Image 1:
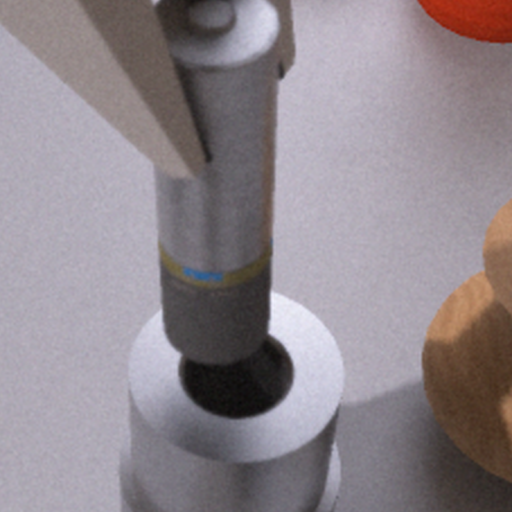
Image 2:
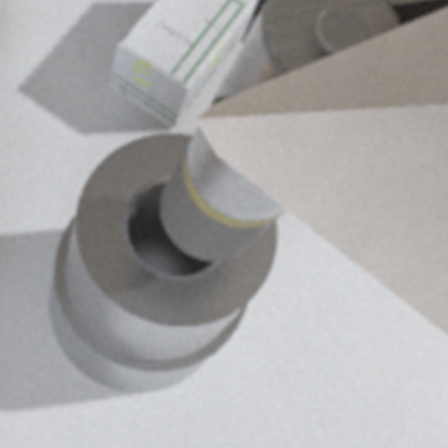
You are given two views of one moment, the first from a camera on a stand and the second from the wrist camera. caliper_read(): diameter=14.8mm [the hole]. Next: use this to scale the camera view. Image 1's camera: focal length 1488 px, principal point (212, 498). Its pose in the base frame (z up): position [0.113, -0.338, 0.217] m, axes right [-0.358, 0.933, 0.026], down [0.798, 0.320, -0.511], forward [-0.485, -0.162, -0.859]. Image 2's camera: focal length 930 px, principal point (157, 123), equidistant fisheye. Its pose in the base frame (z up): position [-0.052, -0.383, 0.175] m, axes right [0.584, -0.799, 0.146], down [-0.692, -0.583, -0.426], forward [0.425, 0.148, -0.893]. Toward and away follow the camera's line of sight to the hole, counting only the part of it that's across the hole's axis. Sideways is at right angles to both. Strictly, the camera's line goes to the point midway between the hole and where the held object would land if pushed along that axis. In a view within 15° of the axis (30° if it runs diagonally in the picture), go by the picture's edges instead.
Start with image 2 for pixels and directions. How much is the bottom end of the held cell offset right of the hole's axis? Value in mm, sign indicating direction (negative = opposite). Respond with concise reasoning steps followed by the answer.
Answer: Tip at (211, 211), hole at (178, 226)
Gap along the axis ≈ 10.2 mm
Pushed straight in, it lands at (197, 235)
Its miss has a component of 20.9 px right
Scale that way ≈ 6.83 px/mm
Offset = 20.9 / 6.83 = 3.1 mm
=> 3.1
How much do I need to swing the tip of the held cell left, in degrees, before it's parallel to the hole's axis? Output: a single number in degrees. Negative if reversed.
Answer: -2
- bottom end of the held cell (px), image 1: (216, 323)
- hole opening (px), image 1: (236, 371)
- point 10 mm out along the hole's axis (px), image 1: (239, 327)
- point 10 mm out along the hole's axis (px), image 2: (190, 202)
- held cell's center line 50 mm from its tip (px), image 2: (338, 36)
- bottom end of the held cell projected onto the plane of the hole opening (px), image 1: (214, 368)
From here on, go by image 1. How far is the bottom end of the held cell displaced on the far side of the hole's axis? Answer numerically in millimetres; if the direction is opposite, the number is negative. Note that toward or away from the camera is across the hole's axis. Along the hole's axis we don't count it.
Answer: 0.2
